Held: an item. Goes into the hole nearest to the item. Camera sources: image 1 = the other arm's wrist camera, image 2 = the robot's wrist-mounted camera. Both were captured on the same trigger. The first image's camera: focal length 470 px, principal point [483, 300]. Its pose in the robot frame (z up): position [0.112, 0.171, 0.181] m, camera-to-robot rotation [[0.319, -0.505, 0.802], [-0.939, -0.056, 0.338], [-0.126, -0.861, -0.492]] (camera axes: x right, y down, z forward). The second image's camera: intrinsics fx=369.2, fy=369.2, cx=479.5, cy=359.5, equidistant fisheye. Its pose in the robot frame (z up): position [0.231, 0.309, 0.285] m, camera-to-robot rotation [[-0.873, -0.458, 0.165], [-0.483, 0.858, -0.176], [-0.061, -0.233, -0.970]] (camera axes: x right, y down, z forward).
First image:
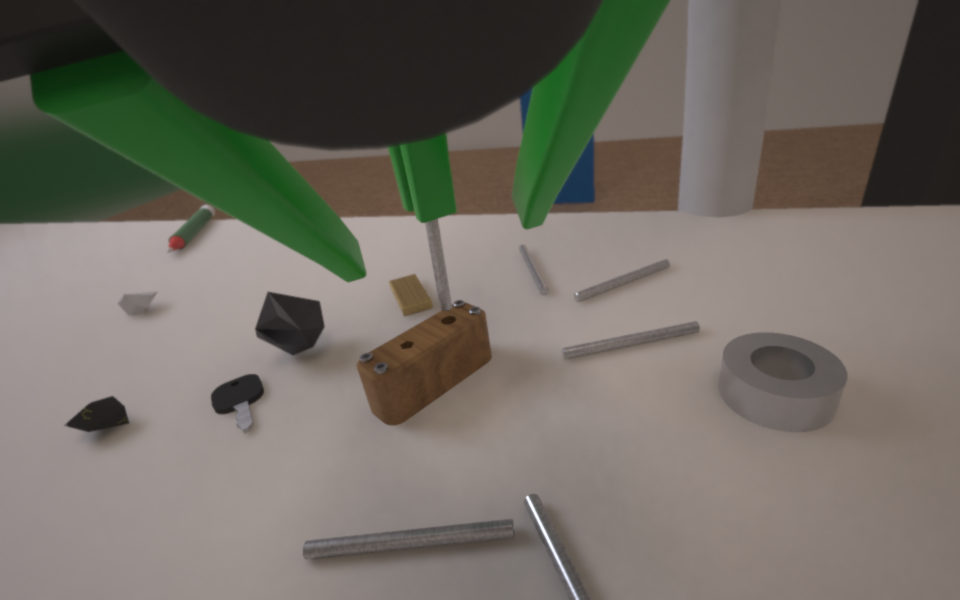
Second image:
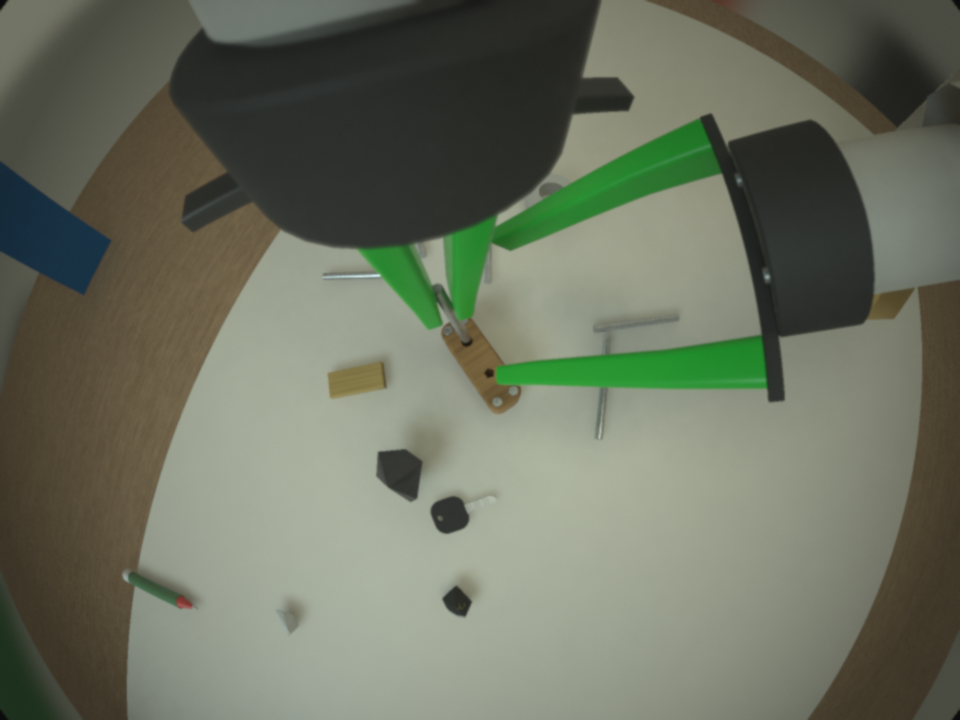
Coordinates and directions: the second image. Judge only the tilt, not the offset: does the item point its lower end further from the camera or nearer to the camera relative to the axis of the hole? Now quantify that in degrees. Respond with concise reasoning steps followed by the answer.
If it were straight, the item would be seen about 18° from end-on
It's seen about 21° from end-on
Its top leans 21 - 18 = 3° further from the camera, so its lower end points nearer to the camera
Final answer: 3° nearer
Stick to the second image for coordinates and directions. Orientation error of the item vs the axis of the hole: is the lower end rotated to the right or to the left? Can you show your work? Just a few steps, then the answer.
Lower end at [465, 338]
50 mm back along its center line: [447, 306]
If it were straight, that would be at [455, 307]
The difference has a component of 7.8 px to the left
At about 2.08 px/mm, that's 7.8 / 2.08 = 3.8 mm
Its top leans asin(3.8 / 50) = 4° that way, so its lower end points to the right
Final answer: Right
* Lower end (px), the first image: [446, 308]
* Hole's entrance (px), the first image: [448, 320]
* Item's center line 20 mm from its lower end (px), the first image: [439, 269]
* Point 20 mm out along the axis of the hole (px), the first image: [441, 283]
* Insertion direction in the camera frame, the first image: [0.13, 0.86, 0.49]
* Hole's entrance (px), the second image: [466, 341]
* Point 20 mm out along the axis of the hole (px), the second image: [463, 331]
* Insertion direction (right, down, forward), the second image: [0.06, 0.23, 0.97]
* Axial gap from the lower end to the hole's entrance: 6.5 mm
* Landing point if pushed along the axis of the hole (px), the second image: [466, 341]
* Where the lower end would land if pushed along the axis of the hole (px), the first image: [448, 320]
